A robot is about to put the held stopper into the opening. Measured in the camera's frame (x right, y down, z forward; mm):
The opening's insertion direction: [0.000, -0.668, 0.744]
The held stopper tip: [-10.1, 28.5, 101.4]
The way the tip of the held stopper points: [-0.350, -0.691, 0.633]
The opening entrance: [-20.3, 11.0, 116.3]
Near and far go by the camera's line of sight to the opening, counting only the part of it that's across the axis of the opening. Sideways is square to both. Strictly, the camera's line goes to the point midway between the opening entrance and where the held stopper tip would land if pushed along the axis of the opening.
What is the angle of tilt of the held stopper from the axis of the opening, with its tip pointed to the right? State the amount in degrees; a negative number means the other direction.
-21
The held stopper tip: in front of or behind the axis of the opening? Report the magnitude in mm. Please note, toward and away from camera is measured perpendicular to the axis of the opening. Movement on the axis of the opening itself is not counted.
Behind, 1.2 mm
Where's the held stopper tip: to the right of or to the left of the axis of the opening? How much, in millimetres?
Right, 10.6 mm
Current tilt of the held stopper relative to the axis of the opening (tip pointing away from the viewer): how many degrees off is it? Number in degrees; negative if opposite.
-2
